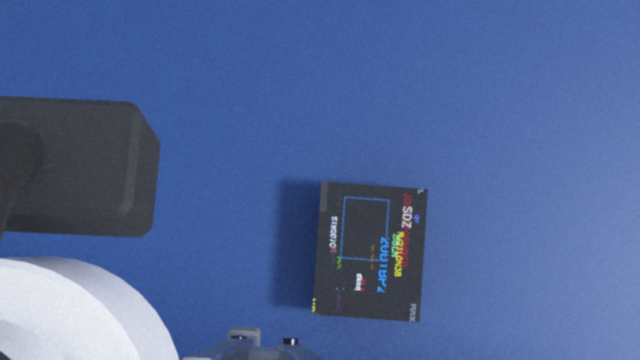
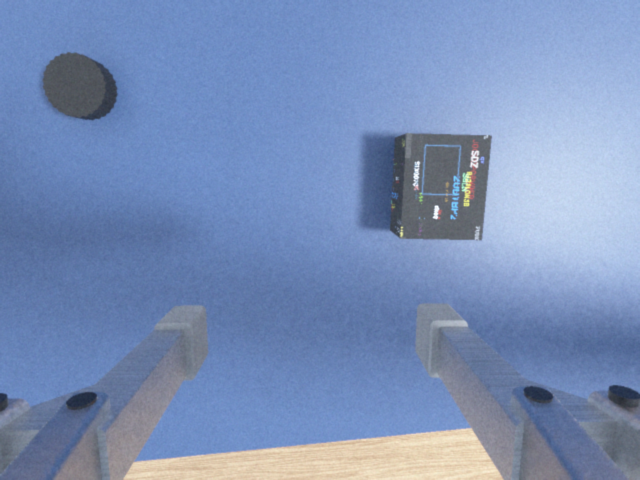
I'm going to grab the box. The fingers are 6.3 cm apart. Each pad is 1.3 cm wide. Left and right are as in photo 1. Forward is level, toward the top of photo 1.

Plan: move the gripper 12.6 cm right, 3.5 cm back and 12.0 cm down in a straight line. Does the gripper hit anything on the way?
No.
